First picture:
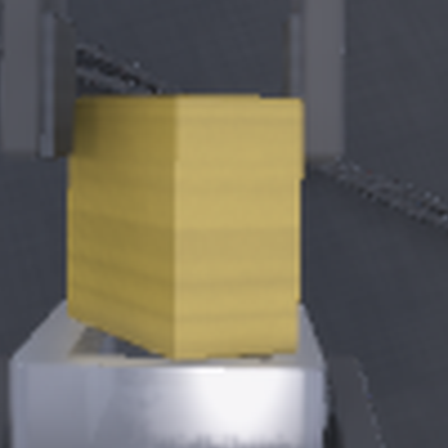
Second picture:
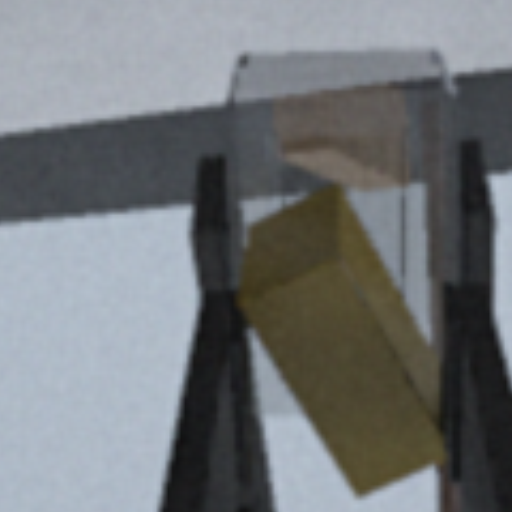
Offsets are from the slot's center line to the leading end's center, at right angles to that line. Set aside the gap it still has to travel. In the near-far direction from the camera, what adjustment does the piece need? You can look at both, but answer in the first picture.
Move it farther from the camera.
